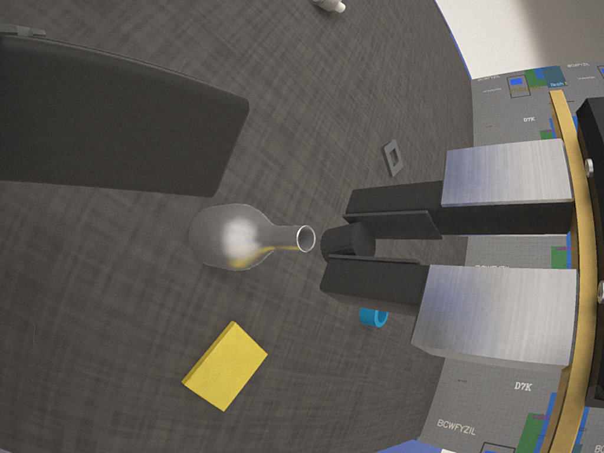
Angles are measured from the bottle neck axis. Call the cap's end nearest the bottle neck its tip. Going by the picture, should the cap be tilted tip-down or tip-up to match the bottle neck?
tip-up

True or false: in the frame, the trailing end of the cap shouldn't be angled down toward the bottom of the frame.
False

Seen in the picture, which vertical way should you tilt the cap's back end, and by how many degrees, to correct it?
Down, 10°

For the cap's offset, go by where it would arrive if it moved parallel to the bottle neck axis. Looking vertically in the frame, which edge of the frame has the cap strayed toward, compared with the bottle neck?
The bottom edge

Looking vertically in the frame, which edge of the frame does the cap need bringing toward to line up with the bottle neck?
The top edge

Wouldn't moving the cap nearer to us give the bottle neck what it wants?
Yes
